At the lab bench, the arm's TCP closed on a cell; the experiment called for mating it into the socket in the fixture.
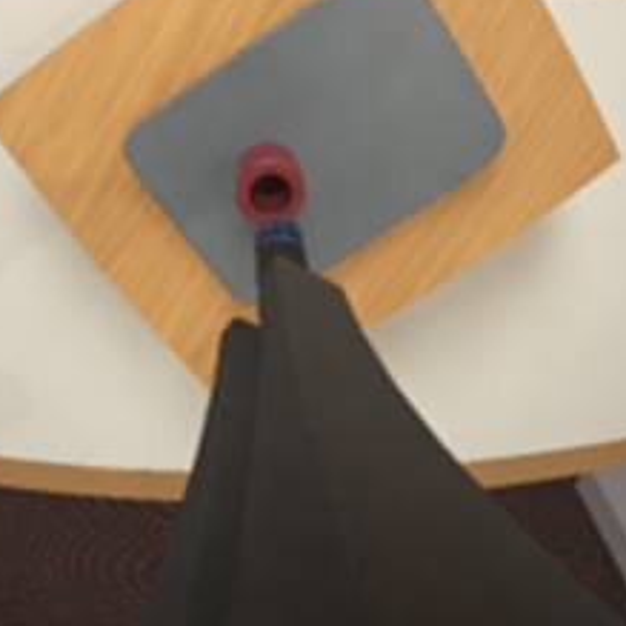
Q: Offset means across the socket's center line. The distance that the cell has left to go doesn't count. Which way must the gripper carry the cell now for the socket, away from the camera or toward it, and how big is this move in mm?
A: Toward the camera, 2 mm.
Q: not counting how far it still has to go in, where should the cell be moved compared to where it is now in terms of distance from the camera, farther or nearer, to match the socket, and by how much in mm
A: nearer, 2 mm
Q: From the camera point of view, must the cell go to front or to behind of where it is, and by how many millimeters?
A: To front, 2 mm
